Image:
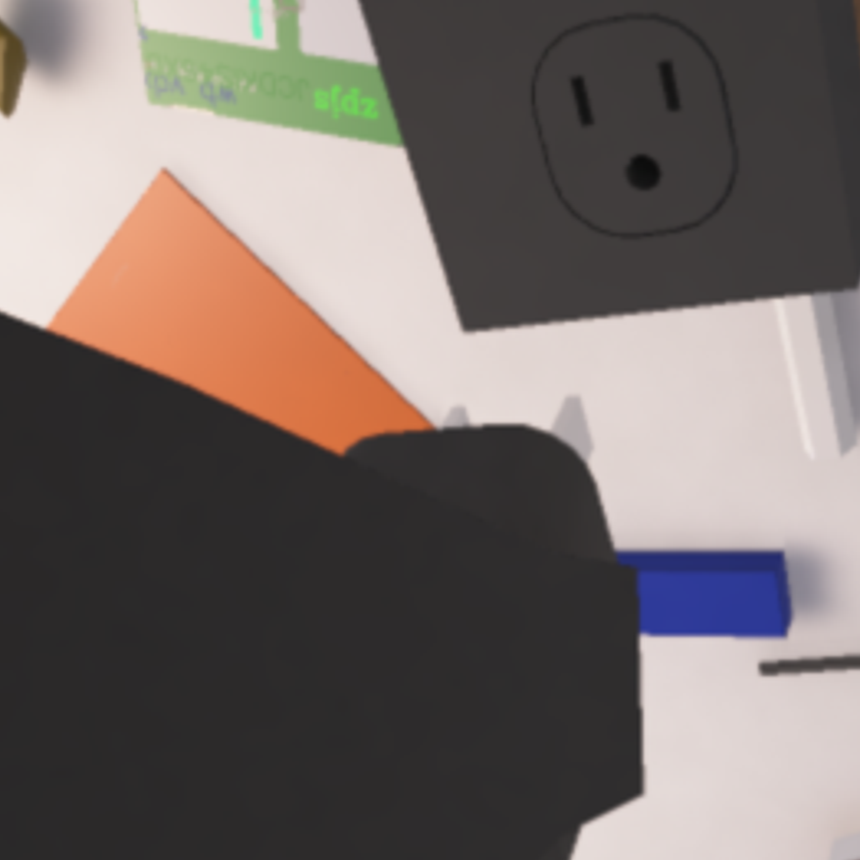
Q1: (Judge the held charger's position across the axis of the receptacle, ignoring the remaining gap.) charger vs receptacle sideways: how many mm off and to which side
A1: 8 mm, right

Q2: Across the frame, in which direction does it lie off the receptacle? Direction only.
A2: right

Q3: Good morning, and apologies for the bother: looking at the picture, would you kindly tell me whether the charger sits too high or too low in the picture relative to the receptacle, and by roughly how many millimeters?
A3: Too low, by 10 mm

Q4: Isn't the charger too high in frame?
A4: No
